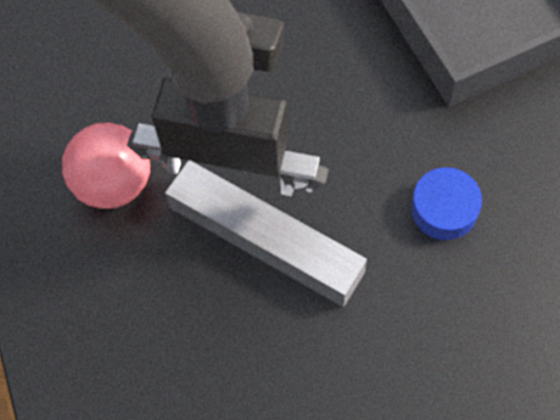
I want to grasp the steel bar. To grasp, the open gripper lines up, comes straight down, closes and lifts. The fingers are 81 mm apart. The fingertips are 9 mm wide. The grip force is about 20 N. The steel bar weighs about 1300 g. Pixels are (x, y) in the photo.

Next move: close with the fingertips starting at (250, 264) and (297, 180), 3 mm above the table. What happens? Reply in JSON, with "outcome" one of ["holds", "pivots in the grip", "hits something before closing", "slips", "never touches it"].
{"outcome": "holds"}
